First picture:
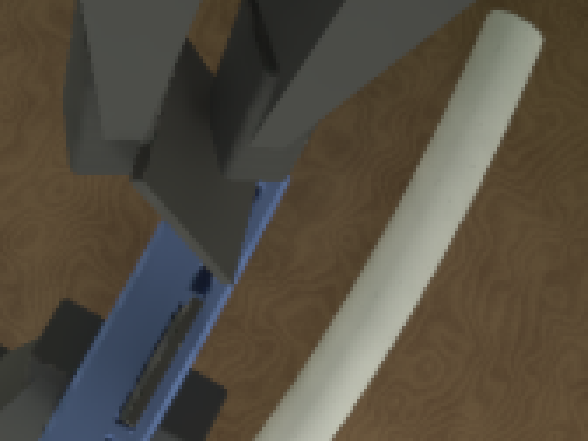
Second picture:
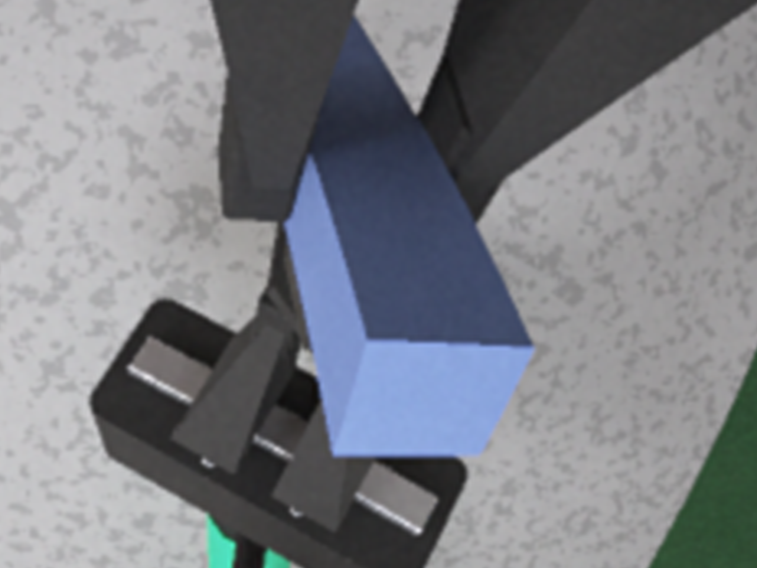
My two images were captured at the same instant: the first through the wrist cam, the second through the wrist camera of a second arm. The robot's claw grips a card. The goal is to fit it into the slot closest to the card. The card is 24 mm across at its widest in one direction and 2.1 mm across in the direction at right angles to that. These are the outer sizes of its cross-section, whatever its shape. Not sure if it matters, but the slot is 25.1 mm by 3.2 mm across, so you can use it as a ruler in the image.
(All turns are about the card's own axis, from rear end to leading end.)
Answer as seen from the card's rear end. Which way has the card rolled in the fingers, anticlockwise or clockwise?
clockwise
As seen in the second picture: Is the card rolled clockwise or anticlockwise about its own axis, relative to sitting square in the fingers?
anticlockwise
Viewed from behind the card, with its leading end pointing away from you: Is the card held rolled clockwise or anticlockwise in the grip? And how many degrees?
clockwise, 24°
